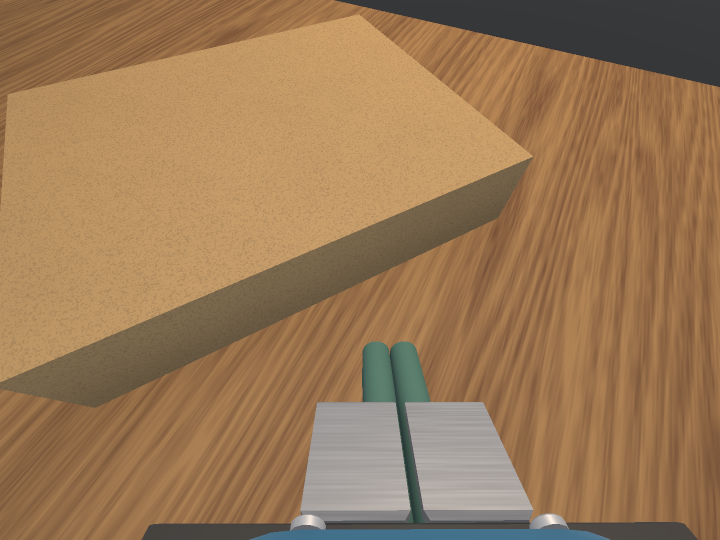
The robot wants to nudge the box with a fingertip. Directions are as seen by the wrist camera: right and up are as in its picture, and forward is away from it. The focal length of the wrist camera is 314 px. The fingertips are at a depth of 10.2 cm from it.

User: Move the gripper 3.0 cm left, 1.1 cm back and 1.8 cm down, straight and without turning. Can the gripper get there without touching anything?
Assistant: Yes.

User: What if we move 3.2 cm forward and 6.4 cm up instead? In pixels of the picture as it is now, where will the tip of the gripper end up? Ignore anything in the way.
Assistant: (381, 194)

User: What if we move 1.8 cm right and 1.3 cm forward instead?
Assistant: (435, 354)
